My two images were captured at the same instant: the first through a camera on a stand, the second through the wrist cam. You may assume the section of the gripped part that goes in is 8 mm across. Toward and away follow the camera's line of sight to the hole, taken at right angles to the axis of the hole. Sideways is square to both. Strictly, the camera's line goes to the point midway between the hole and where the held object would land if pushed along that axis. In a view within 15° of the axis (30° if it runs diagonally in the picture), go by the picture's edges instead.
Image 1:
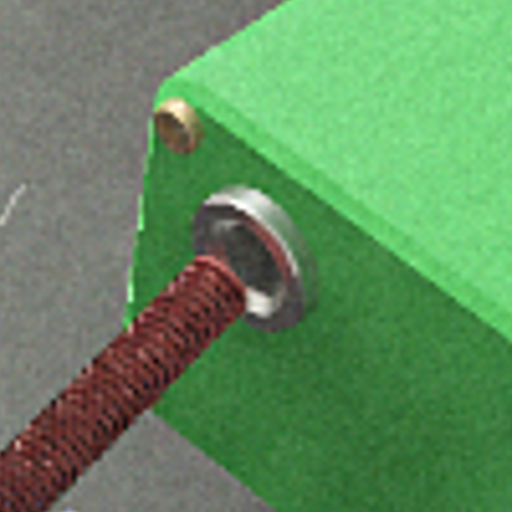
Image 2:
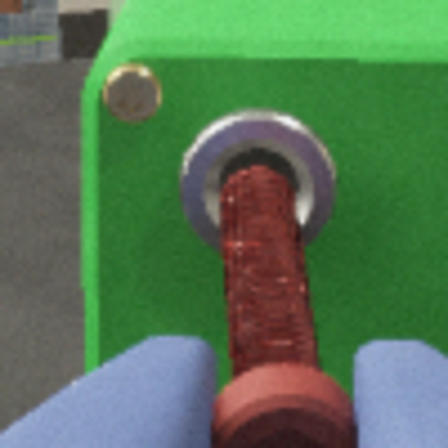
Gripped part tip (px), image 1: (221, 283)
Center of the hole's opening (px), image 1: (244, 267)
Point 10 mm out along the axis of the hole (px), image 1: (180, 311)
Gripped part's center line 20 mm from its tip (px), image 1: (100, 404)
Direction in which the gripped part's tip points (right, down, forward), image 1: [0.68, -0.58, 0.45]
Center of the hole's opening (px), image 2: (258, 191)
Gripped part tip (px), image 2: (257, 201)
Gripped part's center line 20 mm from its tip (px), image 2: (268, 299)
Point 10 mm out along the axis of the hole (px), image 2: (256, 217)
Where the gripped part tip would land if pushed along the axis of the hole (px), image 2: (258, 191)
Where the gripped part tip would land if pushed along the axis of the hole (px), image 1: (244, 267)

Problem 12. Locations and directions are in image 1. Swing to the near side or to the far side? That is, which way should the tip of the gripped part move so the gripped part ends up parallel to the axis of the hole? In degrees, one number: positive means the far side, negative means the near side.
8

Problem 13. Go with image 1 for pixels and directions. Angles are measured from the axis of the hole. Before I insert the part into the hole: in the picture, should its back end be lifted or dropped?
Lifted

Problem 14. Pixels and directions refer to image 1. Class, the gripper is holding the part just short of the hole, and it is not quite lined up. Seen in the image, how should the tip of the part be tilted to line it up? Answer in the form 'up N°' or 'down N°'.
down 9°

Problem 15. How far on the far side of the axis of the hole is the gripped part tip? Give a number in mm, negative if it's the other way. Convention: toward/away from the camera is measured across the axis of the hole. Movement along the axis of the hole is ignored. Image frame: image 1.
0.1

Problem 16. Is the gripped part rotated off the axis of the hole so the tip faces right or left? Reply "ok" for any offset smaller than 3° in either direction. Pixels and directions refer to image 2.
Left

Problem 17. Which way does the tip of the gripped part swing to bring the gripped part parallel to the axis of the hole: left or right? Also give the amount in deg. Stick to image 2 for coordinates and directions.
5° right
